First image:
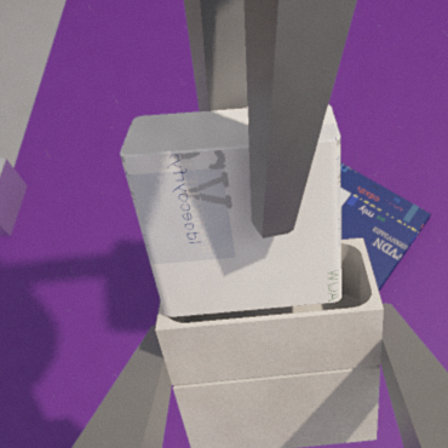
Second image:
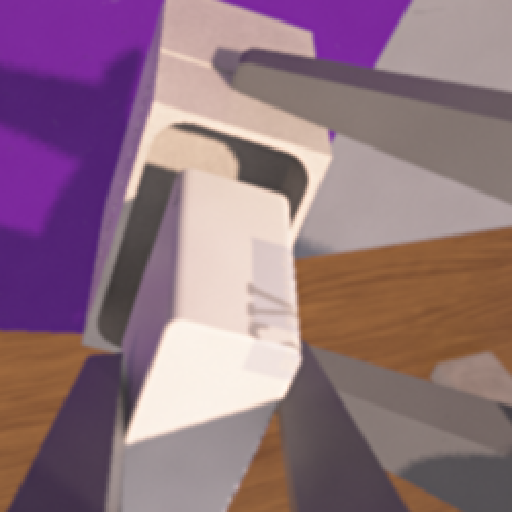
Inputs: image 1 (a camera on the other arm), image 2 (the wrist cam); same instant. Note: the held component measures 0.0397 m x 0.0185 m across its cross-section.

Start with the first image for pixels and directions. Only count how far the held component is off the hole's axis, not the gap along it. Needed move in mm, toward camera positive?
-1.4 mm
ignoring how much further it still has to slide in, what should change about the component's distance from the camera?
make it farther
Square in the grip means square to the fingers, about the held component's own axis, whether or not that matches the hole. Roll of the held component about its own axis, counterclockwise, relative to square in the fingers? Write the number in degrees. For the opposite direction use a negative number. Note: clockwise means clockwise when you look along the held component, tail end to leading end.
-20.9
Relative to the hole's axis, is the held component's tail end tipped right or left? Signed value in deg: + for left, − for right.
-0.1
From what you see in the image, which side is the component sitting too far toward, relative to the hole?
The left
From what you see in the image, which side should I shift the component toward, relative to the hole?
The right
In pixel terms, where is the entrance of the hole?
x=268, y=280
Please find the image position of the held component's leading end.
x=253, y=285
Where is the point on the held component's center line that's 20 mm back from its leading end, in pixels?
x=242, y=210
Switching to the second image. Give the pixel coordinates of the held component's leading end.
x=200, y=277
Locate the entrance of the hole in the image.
x=197, y=257
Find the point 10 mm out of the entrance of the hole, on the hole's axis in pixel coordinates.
x=195, y=294
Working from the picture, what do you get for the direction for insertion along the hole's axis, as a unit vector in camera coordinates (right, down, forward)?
[-0.03, -0.67, 0.74]
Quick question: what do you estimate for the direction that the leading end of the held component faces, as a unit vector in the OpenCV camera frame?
[-0.03, -0.67, 0.74]
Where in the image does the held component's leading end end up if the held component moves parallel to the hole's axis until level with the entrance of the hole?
x=200, y=276
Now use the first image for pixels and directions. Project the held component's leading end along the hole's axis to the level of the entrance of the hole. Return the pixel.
x=253, y=285
